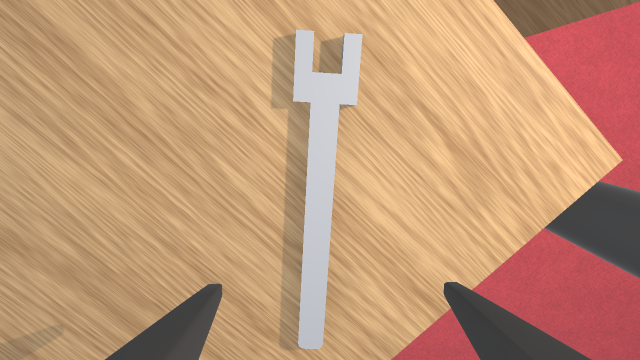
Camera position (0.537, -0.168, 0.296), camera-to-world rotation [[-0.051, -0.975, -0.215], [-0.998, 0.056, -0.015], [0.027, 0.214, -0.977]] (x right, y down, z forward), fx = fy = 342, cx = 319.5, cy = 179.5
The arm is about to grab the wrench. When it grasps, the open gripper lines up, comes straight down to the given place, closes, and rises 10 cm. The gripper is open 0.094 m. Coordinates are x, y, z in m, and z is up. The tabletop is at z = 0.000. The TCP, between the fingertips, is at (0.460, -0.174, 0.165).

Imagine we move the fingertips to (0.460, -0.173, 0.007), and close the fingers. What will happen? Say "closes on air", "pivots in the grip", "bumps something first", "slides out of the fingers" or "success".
success
